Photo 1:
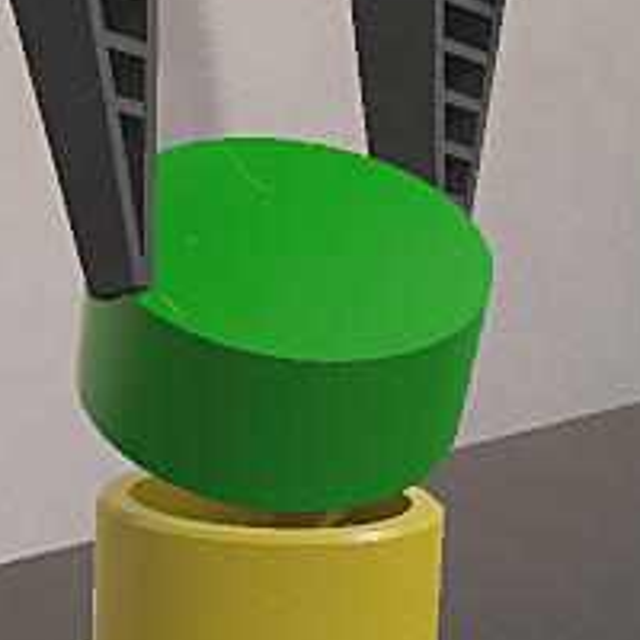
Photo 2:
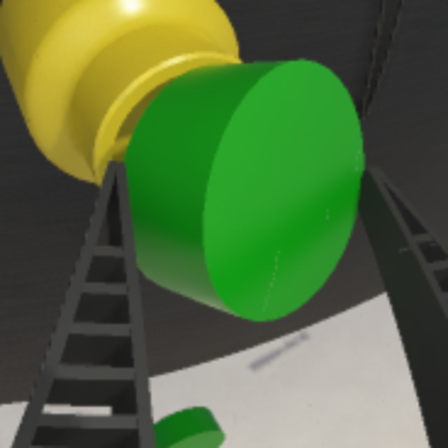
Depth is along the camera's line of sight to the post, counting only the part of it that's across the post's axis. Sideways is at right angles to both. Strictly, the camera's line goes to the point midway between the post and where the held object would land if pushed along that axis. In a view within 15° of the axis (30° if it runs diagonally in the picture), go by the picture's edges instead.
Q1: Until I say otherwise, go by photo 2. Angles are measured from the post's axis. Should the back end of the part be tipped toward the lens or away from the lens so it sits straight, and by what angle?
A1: Away from the lens, 5°

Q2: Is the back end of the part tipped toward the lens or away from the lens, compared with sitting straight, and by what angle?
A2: Toward the lens, 5°

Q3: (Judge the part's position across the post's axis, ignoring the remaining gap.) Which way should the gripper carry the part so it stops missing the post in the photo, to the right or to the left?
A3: It should carry it to the right.

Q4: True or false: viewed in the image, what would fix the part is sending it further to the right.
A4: True

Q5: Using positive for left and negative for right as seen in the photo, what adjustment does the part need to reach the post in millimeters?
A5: -1.2 mm

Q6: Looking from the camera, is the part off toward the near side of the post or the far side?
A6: Far side

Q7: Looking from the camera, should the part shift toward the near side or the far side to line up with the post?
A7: Near side

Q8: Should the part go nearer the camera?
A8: Yes

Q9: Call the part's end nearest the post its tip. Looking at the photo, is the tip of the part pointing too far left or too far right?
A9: It's pointing too far left.
